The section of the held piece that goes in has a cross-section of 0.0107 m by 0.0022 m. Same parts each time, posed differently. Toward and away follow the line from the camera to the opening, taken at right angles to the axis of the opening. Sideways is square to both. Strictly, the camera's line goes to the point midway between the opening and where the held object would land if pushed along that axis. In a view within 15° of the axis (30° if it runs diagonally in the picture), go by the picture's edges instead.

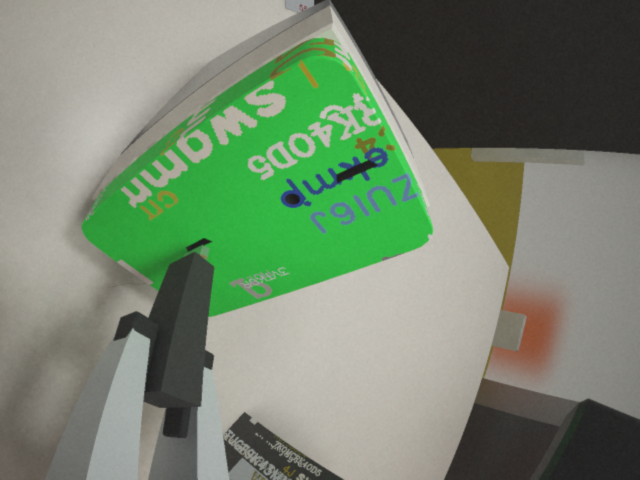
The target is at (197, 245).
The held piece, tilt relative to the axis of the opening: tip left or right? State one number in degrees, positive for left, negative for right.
0
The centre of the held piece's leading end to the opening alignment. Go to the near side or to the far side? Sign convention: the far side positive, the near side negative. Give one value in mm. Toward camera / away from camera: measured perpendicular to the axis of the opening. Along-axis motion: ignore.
0.0
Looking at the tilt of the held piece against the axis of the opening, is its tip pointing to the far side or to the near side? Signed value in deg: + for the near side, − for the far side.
0
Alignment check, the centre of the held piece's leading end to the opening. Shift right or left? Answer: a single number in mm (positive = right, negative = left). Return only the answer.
0.0
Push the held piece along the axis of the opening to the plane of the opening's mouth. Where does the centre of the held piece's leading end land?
(197, 245)

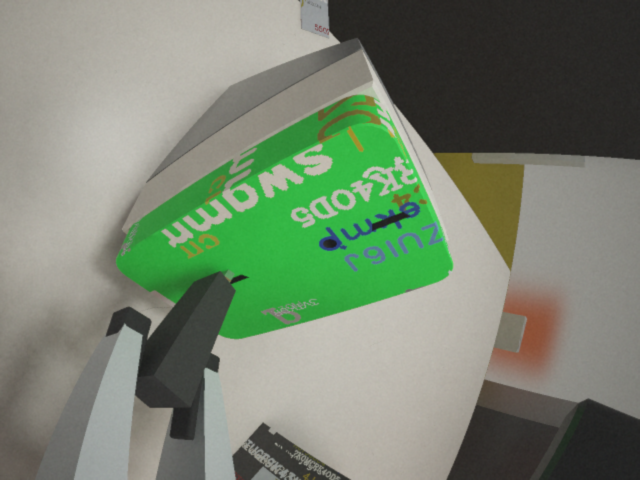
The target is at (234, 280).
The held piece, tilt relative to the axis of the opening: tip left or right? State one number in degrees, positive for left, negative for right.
-14
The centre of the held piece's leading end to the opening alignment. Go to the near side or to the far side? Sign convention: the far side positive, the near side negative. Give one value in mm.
1.9
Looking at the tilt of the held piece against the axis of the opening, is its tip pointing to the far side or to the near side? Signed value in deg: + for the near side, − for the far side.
-12
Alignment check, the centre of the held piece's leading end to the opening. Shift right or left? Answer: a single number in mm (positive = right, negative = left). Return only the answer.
4.5
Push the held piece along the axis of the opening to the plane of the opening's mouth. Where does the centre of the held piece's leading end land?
(221, 274)

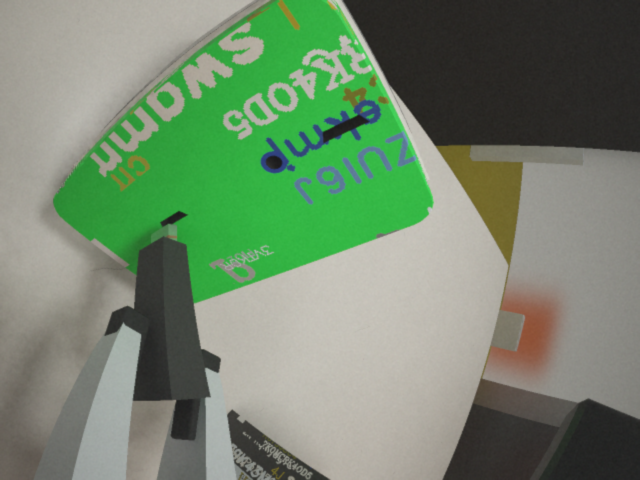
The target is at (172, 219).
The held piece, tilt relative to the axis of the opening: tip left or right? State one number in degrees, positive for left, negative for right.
18
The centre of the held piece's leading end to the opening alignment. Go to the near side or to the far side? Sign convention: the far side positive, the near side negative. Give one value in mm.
-3.2
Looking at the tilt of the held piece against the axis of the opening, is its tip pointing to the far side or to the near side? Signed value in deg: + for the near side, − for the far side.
9
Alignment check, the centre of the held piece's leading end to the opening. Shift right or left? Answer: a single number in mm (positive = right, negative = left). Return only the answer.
1.5
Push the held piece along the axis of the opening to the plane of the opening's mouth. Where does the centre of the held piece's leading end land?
(165, 224)

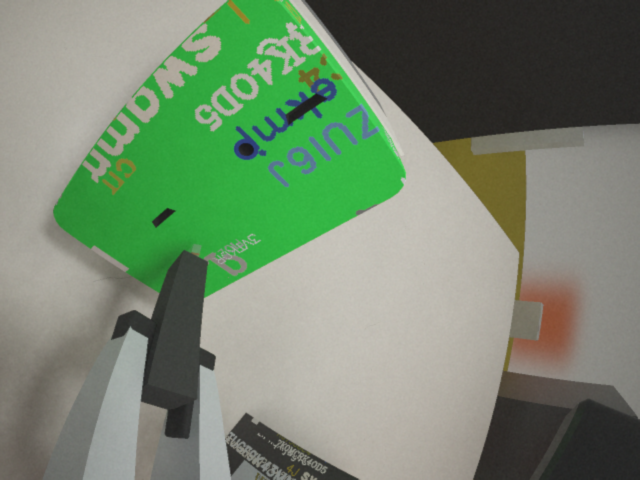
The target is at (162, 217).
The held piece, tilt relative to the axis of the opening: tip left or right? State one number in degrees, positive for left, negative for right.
0
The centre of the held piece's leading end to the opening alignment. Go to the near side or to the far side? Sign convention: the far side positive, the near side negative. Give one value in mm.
-5.8
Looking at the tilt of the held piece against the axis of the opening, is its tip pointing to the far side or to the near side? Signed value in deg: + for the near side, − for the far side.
0
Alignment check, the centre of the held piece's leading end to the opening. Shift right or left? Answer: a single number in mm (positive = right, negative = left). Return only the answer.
-12.0
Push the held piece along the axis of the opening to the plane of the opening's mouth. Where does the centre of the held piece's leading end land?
(193, 241)

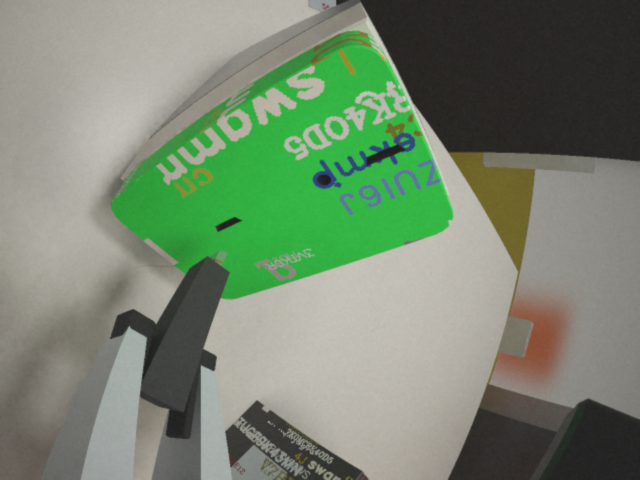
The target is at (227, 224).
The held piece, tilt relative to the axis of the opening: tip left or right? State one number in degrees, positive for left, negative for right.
-9
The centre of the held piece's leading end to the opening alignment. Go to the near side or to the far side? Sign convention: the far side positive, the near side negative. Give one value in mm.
-1.6
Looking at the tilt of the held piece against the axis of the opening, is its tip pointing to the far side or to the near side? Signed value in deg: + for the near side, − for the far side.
4
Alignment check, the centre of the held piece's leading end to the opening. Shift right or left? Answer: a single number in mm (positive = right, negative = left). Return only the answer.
0.4
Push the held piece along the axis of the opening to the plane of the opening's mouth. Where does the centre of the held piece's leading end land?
(225, 226)

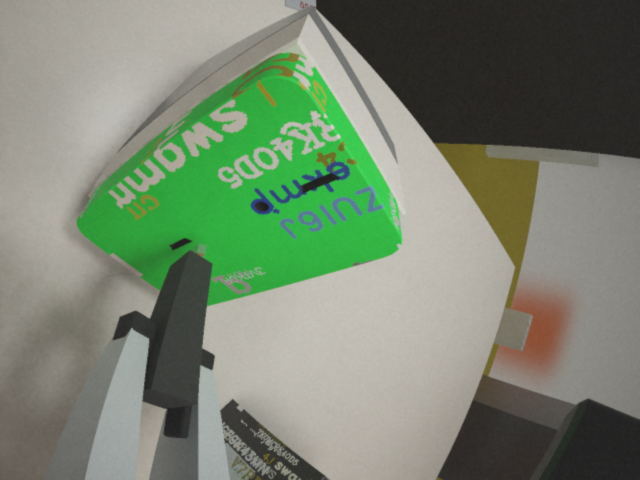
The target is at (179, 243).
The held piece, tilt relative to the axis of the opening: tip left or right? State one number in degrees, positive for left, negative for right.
2
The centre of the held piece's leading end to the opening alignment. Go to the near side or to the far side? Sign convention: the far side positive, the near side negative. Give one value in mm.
8.5
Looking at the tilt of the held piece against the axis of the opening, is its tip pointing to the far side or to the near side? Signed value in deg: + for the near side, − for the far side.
-3
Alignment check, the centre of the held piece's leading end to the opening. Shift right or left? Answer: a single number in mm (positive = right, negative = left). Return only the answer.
-5.5
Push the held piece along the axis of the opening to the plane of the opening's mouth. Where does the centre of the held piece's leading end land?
(200, 235)

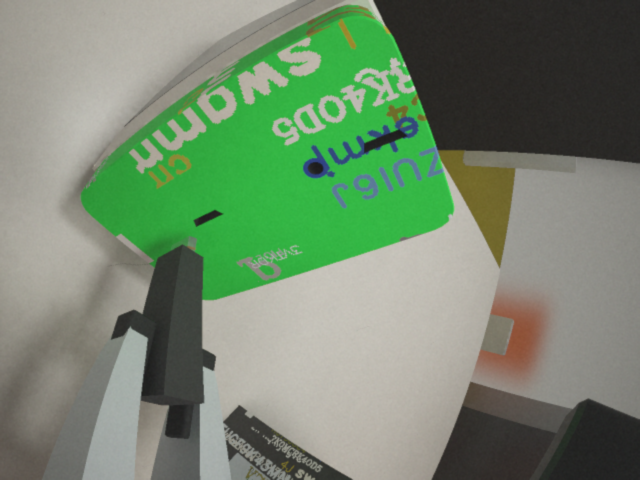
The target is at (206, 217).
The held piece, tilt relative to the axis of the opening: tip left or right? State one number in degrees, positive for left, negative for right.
7
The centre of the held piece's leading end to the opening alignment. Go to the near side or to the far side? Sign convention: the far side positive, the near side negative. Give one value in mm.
-8.7
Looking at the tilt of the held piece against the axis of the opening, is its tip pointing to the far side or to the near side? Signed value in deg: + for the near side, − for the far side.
4
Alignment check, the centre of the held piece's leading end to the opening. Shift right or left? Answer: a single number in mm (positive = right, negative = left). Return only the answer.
4.5
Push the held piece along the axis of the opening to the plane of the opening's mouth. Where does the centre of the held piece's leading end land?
(186, 231)

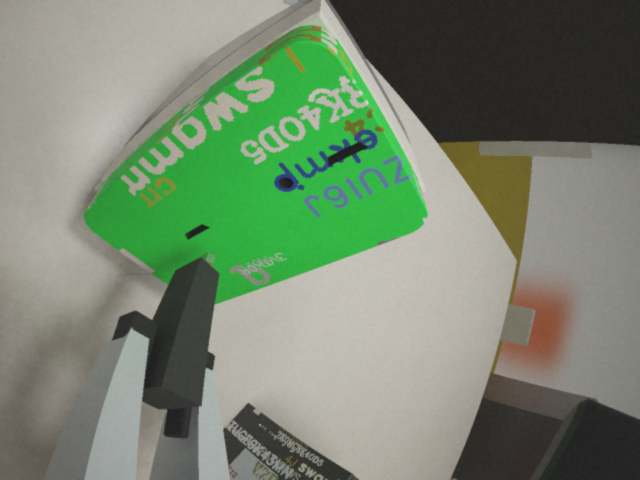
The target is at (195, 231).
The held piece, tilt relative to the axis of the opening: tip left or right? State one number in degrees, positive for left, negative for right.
-3
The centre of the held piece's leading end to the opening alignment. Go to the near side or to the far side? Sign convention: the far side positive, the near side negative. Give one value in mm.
-3.2
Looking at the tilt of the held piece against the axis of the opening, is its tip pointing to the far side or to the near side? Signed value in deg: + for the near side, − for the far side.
-5
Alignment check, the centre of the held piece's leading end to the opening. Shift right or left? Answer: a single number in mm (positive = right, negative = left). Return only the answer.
-4.3
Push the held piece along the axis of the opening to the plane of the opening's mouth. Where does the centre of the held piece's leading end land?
(206, 241)
